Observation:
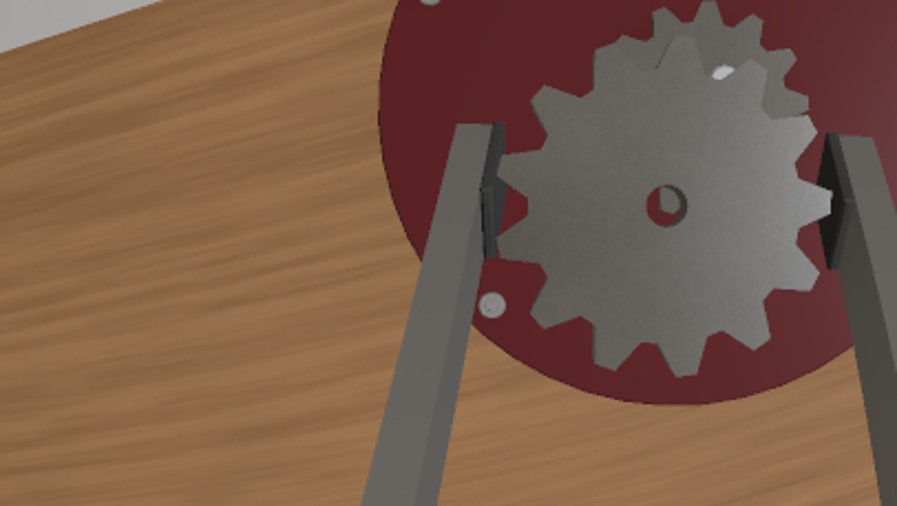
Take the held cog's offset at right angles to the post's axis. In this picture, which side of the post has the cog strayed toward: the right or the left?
It has strayed toward the left.
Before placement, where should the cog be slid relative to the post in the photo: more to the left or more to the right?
It should be slid more to the right.
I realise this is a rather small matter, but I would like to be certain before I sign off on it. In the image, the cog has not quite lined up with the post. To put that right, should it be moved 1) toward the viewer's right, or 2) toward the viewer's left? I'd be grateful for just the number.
1
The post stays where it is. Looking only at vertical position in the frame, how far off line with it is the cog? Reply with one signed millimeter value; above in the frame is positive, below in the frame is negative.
-25.4 mm
